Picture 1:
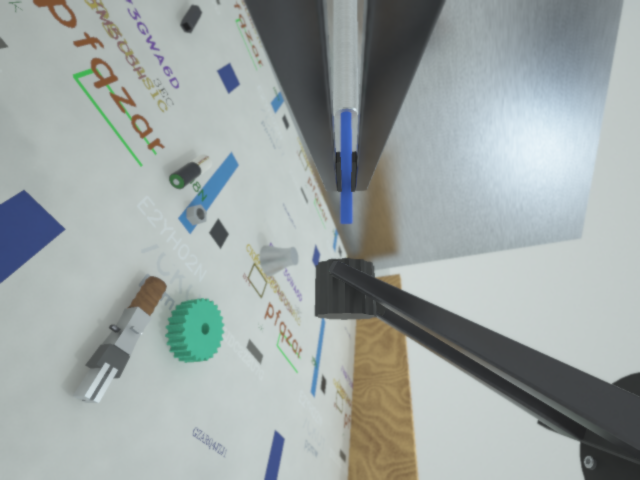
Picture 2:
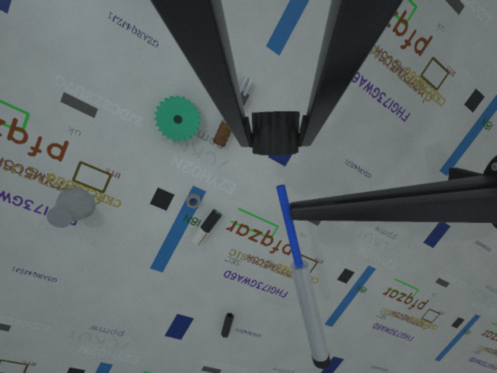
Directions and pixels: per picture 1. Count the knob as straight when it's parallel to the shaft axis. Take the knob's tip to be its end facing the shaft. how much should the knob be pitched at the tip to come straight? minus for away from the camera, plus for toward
+13°
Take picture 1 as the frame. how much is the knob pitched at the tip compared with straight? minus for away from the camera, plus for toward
-13°
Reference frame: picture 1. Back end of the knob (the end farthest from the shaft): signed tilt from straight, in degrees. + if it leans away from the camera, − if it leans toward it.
-13°
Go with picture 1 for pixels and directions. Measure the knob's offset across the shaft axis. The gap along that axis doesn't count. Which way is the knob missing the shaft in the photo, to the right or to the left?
It's missing it to the left.
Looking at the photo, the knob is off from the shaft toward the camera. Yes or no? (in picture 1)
Yes
